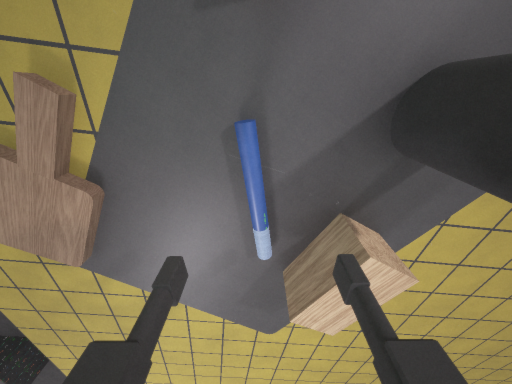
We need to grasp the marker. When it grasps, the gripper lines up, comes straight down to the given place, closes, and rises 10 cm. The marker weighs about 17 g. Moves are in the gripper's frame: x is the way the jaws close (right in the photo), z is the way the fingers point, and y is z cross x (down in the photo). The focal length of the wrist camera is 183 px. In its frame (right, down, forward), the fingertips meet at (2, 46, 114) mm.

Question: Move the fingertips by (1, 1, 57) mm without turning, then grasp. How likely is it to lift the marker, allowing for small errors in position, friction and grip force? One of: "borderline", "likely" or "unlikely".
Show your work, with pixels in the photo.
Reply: Open fingertips: (208, 213) and (311, 212)
Their height above the table: 18 mm
Way in: clear.
Between the pads: nothing. They close 2 mm short of it.
Answer: unlikely

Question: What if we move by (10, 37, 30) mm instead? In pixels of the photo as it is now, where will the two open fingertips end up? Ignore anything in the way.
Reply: (218, 265) and (325, 264)

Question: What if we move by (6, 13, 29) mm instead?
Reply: (208, 246) and (325, 245)

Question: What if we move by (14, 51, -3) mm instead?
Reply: (216, 316) and (341, 315)

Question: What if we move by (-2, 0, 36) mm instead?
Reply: (198, 228) and (314, 226)
